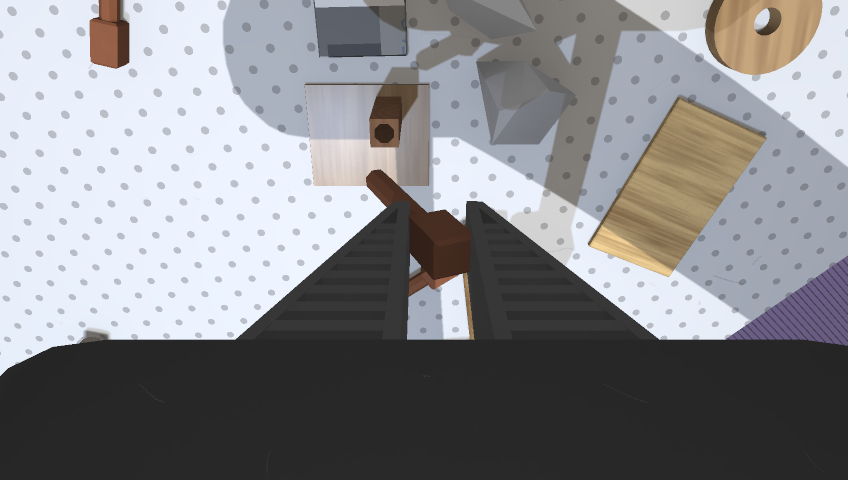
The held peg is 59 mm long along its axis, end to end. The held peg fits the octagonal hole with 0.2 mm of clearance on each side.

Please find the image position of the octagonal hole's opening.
(384, 133)
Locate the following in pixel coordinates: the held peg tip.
(376, 180)
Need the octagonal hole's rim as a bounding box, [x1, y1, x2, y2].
[374, 123, 393, 142]
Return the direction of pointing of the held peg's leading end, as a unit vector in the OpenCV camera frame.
[-0.40, -0.42, 0.81]
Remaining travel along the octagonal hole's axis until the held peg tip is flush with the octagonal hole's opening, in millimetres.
39 mm
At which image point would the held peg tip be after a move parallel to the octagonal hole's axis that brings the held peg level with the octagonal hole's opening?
(383, 143)
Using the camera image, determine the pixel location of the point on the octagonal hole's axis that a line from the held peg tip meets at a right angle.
(376, 167)
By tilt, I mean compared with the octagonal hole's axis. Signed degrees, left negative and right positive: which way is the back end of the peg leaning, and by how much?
+23.0°
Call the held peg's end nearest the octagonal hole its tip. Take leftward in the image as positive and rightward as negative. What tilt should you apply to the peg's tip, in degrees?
-23.0°
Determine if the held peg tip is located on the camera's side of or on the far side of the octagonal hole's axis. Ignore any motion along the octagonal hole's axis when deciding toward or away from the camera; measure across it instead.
far side
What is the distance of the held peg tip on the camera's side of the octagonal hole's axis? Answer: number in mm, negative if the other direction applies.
-4
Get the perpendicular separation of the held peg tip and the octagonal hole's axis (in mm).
4 mm
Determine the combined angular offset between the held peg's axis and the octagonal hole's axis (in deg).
23.6°
